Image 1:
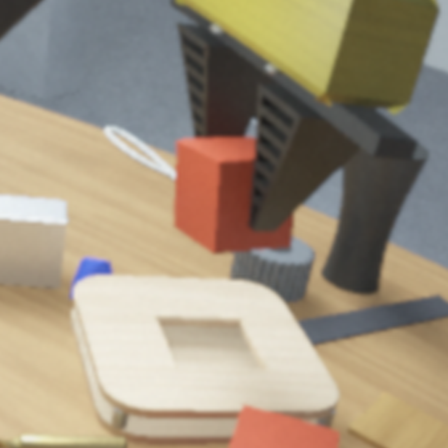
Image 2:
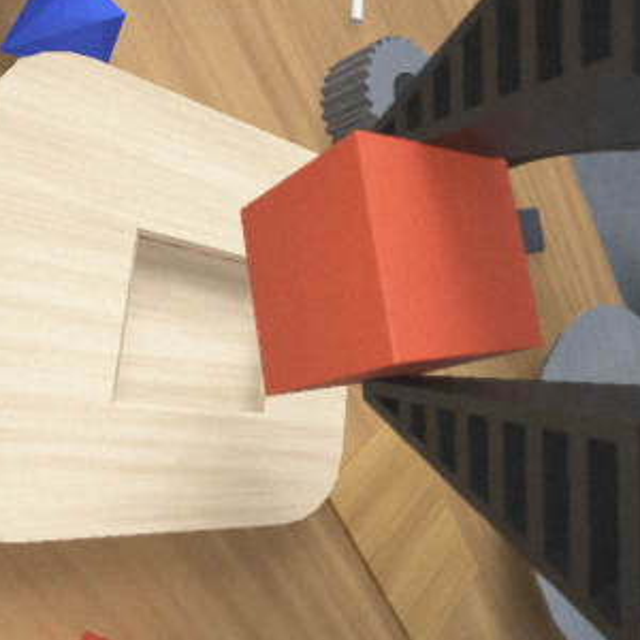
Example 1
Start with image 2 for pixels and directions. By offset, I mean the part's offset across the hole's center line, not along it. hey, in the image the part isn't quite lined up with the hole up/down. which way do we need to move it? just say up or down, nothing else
down
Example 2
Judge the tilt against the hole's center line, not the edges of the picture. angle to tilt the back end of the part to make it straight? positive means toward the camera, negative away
-3°
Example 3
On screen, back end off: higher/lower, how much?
Higher, 8°
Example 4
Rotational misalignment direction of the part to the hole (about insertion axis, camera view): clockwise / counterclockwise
counterclockwise
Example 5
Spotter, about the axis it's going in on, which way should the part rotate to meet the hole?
Clockwise
